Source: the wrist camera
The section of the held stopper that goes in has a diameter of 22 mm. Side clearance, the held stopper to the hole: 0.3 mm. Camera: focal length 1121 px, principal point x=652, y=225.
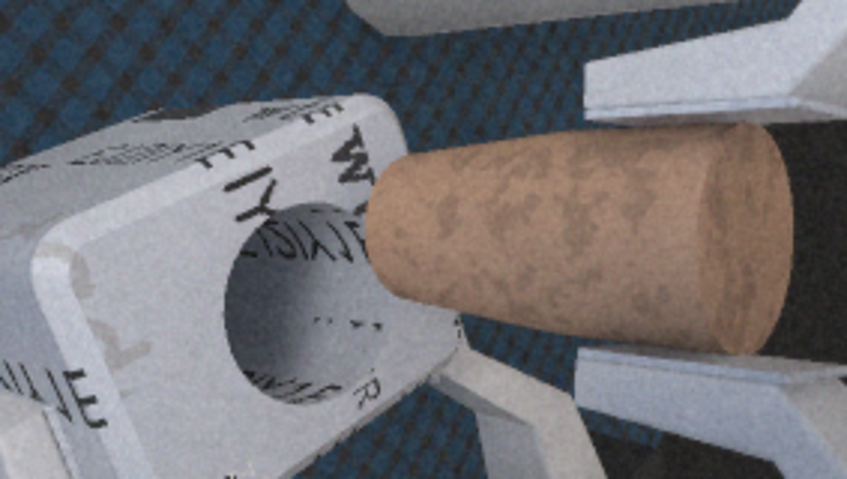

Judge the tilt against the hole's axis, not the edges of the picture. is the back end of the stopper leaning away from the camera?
yes
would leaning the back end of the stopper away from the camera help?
no
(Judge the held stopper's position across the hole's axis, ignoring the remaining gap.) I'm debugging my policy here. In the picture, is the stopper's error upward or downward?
Upward
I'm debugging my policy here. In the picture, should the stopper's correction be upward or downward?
Downward
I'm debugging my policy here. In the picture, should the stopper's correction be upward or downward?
Downward
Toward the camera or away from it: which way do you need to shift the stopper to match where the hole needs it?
Toward
